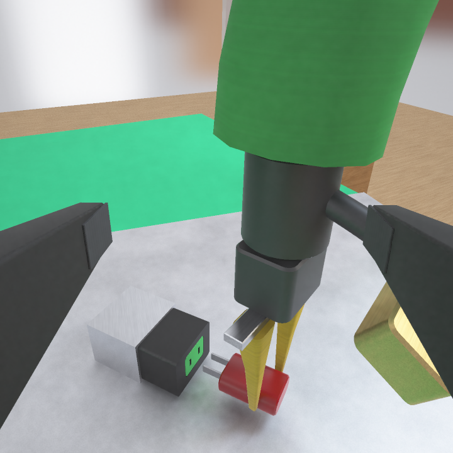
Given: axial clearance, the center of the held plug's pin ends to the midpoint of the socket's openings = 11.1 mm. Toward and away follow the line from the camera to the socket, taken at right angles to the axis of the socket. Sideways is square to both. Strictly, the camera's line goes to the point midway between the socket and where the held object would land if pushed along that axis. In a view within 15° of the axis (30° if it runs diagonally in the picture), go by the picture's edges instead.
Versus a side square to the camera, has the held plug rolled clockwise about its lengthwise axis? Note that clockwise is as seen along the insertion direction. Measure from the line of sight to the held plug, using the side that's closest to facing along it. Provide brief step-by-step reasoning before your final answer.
Across its tip, its midline runs from (202, 368) to (211, 355)
Square to the camera, that would run from (203, 370) to (211, 352)
So it's rolled about 35° clockwise
Answer: yes
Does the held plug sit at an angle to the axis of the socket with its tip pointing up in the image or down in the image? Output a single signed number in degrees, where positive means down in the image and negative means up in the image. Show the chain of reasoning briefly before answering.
Tip at (207, 361)
50 mm back along its center line: (268, 389)
If it were straight, that would be at (268, 389)
The difference has a component of 0.1 px down in the image
At about 1.5 px/mm, that's 0.1 / 1.5 = 0.1 mm
Its back end leans asin(0.1 / 50) = 0° that way
Answer: 0
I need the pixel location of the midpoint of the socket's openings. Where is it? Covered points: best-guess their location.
(194, 356)
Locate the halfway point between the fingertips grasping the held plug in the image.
(266, 390)
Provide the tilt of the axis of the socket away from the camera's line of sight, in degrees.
70
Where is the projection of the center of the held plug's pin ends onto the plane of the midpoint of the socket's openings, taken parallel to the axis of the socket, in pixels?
(194, 356)
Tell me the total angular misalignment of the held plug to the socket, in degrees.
0
